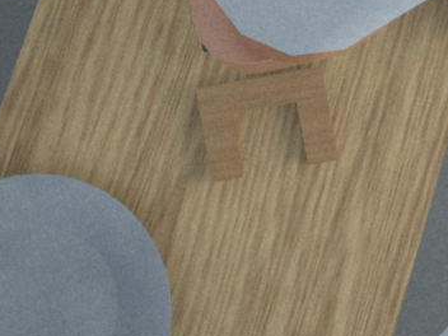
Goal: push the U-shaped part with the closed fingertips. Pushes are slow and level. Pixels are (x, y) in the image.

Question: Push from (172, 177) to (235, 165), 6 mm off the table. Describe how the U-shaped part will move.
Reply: It slides, and turns counterclockwise by about 15° (seen from above).
